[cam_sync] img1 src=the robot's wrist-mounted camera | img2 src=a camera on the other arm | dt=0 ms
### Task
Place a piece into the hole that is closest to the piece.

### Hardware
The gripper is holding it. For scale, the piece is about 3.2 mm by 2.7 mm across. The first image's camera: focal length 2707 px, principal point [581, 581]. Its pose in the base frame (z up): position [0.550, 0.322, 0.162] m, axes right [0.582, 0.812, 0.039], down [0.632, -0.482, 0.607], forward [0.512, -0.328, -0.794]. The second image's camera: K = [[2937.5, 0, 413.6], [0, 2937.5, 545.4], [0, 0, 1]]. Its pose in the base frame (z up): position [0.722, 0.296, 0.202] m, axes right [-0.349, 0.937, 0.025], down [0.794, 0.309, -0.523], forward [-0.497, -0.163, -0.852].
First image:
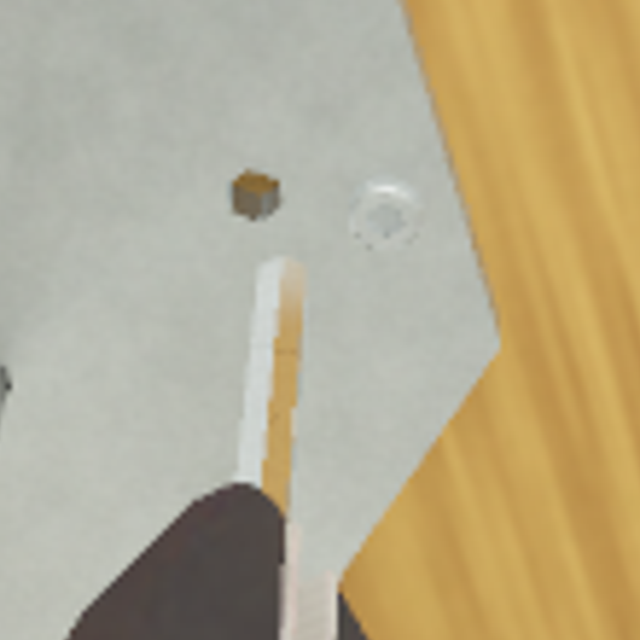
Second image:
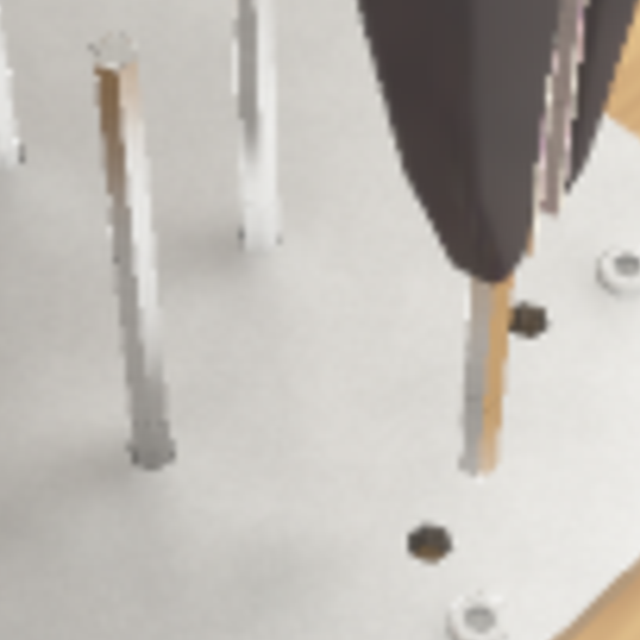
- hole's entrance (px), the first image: [254, 196]
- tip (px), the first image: [283, 276]
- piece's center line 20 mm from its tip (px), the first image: [265, 472]
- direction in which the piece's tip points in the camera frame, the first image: [-0.04, -0.61, 0.79]
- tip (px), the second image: [477, 461]
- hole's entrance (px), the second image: [429, 543]
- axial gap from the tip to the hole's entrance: 13.0 mm
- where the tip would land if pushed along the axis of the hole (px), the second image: [470, 555]
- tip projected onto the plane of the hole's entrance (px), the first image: [293, 167]
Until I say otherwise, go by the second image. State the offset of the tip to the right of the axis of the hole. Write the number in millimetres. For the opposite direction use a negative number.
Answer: +3.1
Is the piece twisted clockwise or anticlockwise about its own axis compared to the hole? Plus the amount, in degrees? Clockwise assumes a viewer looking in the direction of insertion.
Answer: Hard to tell from this view: somewhere between 28.0° clockwise and 2.0° anticlockwise. A closer look or another angle would help.
